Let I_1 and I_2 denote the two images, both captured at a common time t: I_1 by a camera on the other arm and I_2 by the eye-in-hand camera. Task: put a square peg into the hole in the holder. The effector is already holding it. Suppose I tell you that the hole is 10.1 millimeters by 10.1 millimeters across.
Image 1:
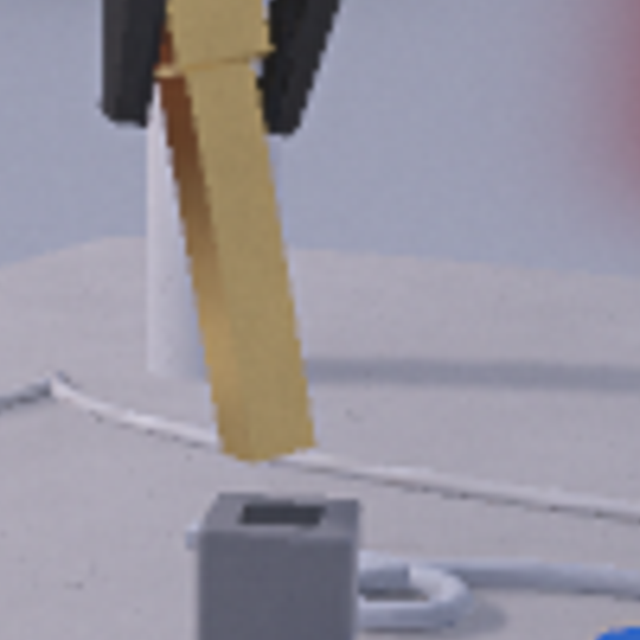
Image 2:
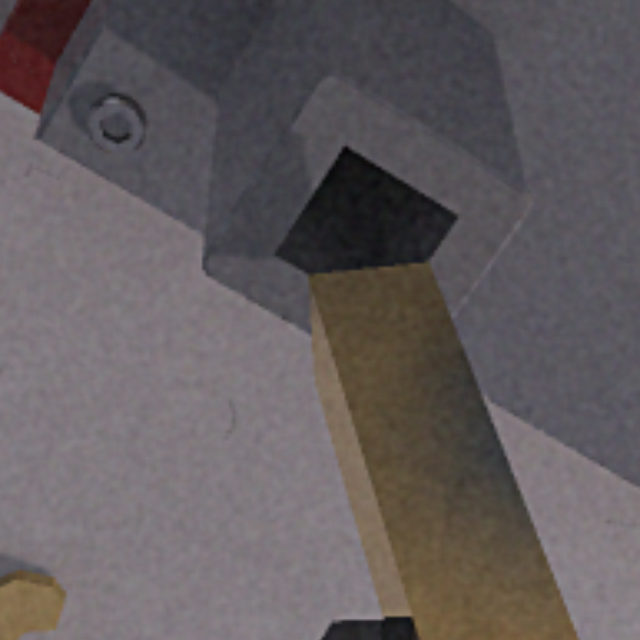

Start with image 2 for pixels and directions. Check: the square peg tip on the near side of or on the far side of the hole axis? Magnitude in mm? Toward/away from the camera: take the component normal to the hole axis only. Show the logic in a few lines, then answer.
Image 2: leading end at (371, 322), hole at (366, 235)
Image 1: leading end at (268, 450), hole at (281, 514)
Let g be the gap along the axis, d the offset away from image 2's camera, and s the offset to the right in image 2
s ≈ 0.0 mm
In image 2 it looks 6.2 mm out along the axis: 0.39 g + 0.92 d = 6.2
In image 1 it looks 7.9 mm out along the axis: 0.96 g + 0.24 d - 0.13 s = 7.9
Solving: g = 7.3 mm, d = 3.6 mm
Final answer: 3.6 mm to the far side
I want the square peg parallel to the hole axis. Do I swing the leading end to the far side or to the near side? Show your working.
Leading end at (371, 322)
30 mm back along its center line: (454, 568)
If it were straight, that would be at (382, 536)
The difference has a component of 39.2 px to the far side
At about 13.8 px/mm, that's 39.2 / 13.8 = 2.8 mm
Its back end leans asin(2.8 / 30) = 5° that way, so its leading end points to the near side
Final answer: Far side
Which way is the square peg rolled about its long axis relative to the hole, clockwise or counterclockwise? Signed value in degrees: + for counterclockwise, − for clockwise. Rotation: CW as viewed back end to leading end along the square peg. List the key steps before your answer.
Across its leading end, its midline runs from (311, 329) to (430, 315)
Matched to the hole, that would run from (320, 297) to (420, 346)
So it's rolled about 35° counterclockwise
Final answer: 35
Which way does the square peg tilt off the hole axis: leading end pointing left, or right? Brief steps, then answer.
Leading end at (371, 322)
30 mm back along its center line: (454, 568)
If it were straight, that would be at (382, 536)
The difference has a component of 71.0 px right
At about 16.13 px/mm, that's 71.0 / 16.13 = 4.4 mm
Its back end leans asin(4.4 / 30) = 8° that way, so its leading end points left
Final answer: Left
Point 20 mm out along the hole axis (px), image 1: (284, 356)
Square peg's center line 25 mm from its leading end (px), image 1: (235, 254)
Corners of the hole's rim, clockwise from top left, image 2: (344, 145), (459, 216), (387, 321), (273, 254)
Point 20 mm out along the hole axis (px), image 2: (373, 355)
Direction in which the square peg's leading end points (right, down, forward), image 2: [-0.24, -0.64, 0.73]
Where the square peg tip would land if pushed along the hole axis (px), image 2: (368, 280)
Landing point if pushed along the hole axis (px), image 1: (267, 507)
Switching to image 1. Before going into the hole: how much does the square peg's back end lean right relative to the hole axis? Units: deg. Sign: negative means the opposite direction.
-10
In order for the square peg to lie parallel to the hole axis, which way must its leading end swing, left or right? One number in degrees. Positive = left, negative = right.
10
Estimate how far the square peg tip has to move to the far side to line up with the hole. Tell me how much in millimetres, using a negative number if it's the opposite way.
-3.2
